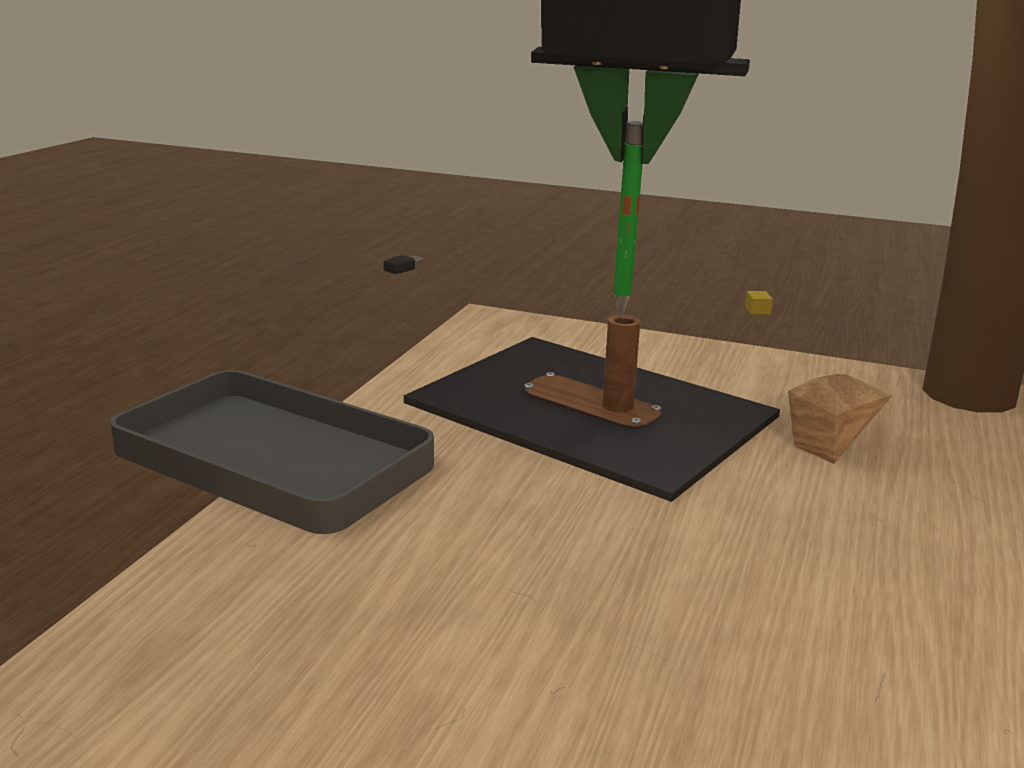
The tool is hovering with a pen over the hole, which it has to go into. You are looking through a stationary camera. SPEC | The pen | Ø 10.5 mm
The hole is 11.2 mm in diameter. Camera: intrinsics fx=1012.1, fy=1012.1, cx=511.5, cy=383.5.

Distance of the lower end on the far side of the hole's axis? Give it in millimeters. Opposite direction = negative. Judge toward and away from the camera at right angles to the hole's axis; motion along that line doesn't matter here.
2.5
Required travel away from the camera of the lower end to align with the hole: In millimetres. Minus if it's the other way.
-2.5
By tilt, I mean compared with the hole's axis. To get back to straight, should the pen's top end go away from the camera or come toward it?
Away
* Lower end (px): [620, 318]
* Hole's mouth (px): [624, 320]
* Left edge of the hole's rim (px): [614, 319]
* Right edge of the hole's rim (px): [633, 320]
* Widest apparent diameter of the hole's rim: 19 px
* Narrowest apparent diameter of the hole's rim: 7 px
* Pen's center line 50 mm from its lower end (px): [627, 235]
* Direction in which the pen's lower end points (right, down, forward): [-0.03, 0.90, 0.45]
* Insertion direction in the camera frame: [-0.02, 0.92, 0.40]
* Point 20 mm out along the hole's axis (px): [626, 287]
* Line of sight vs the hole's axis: 70°
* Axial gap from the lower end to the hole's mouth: 0.2 mm
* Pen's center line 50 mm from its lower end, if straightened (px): [626, 234]
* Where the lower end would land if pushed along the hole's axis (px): [620, 318]
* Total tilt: 3°
